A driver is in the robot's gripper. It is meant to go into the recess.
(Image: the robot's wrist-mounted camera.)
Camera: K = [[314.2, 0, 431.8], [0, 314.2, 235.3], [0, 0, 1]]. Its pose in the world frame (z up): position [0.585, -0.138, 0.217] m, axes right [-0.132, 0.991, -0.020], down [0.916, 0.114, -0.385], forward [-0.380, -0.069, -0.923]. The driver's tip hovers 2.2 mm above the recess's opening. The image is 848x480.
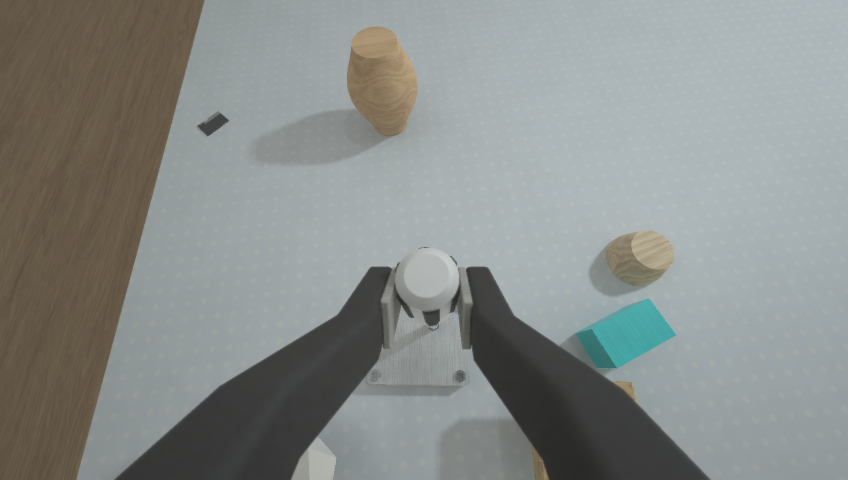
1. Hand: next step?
It's lined up and straight, so guide it straight in.
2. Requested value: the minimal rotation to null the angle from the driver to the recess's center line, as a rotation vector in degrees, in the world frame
[0, 0, 0]
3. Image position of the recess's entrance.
[433, 325]
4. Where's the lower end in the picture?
[433, 324]
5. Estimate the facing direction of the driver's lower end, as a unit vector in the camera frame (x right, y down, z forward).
[0.02, 0.39, 0.92]
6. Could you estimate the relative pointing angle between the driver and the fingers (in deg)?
40
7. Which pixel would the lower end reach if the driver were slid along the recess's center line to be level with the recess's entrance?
[433, 325]
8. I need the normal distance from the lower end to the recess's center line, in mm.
0
